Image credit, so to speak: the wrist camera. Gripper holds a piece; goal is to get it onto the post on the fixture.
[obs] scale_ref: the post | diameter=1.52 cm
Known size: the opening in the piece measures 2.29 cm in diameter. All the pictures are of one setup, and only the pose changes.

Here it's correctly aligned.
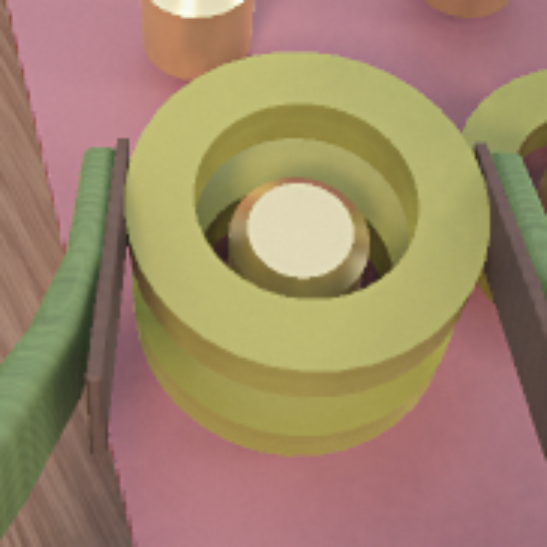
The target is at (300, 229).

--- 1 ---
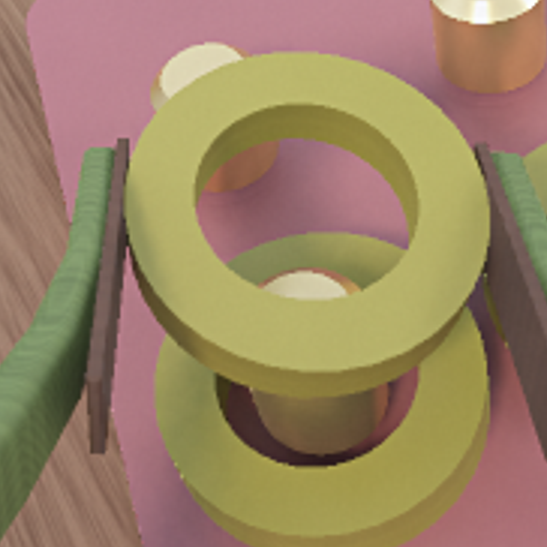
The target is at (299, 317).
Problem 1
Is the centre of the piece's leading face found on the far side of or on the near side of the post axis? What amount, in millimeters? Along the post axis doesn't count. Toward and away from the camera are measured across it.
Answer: 7 mm to the far side
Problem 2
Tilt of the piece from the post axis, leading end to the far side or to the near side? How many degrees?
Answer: 11° to the far side
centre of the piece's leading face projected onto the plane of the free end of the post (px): (308, 256)

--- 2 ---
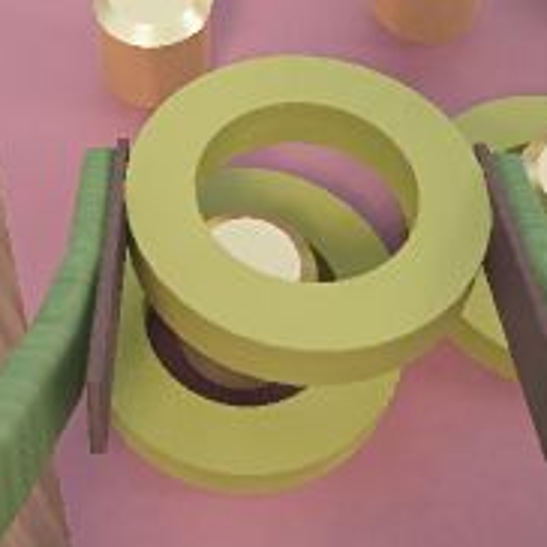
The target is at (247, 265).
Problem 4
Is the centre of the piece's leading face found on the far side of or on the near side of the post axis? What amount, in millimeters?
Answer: 4 mm to the far side
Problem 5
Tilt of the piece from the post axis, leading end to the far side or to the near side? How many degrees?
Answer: 7° to the near side
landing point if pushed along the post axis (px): (299, 236)

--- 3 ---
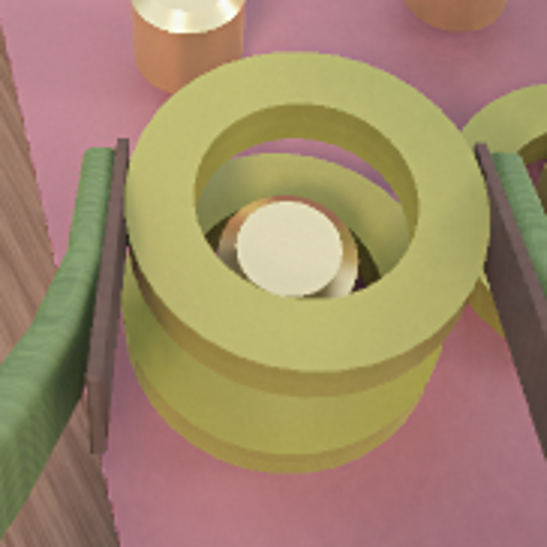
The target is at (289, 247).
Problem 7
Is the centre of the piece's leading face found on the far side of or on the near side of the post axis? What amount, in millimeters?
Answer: 2 mm to the far side
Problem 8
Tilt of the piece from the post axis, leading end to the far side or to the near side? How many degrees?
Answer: 0°
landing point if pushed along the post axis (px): (299, 235)

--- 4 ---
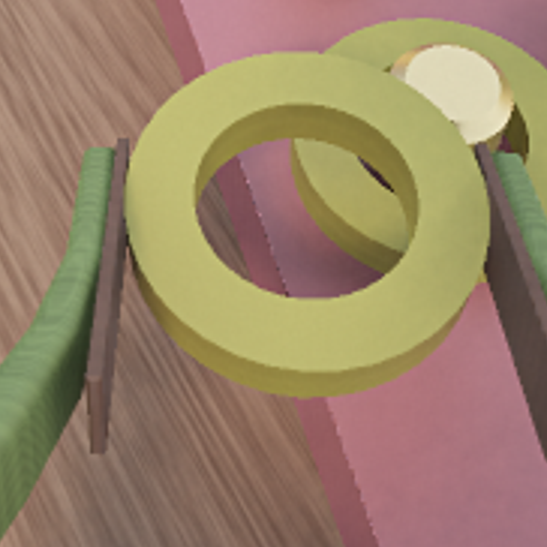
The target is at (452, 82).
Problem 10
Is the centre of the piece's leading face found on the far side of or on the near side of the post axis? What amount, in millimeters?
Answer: 26 mm to the near side
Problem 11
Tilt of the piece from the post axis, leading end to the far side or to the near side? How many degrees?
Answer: 0°
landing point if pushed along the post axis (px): (298, 241)

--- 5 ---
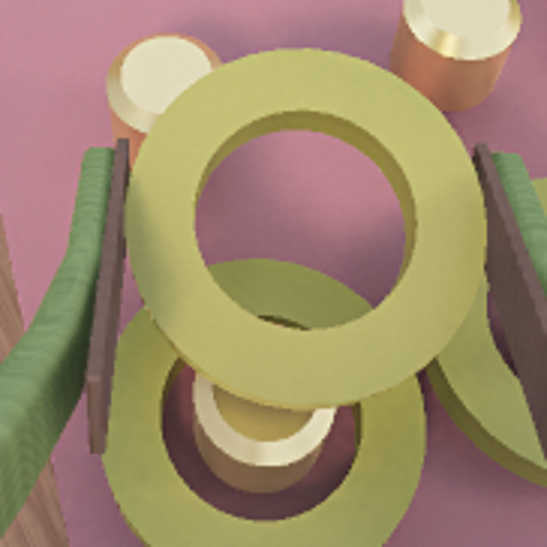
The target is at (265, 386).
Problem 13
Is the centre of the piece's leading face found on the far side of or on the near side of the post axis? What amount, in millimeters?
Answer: 16 mm to the far side
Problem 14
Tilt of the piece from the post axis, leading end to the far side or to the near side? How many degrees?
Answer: 11° to the far side
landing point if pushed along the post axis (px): (295, 251)

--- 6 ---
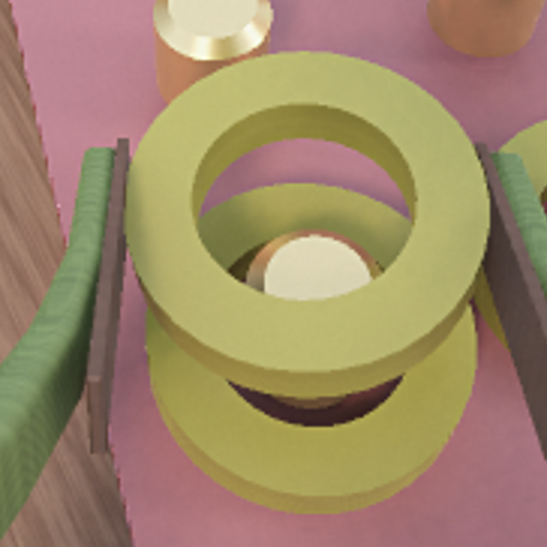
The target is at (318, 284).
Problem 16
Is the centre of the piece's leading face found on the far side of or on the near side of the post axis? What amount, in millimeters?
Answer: 5 mm to the far side
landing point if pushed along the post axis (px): (302, 236)

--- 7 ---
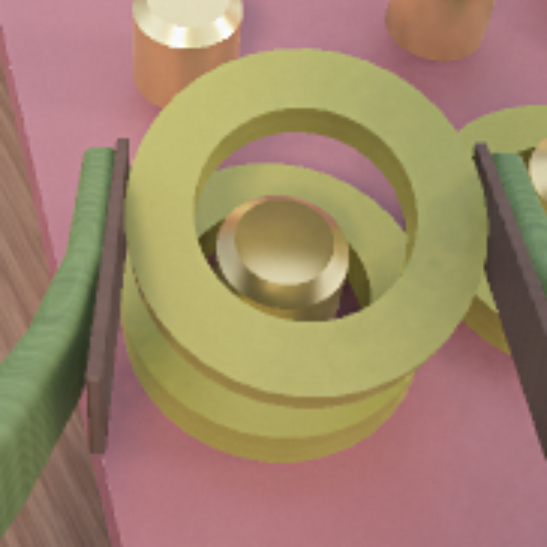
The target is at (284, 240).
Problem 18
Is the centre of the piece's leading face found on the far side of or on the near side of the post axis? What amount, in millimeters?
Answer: 2 mm to the near side
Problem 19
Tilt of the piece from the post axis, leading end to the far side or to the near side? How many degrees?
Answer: 16° to the far side
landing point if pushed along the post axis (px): (294, 259)
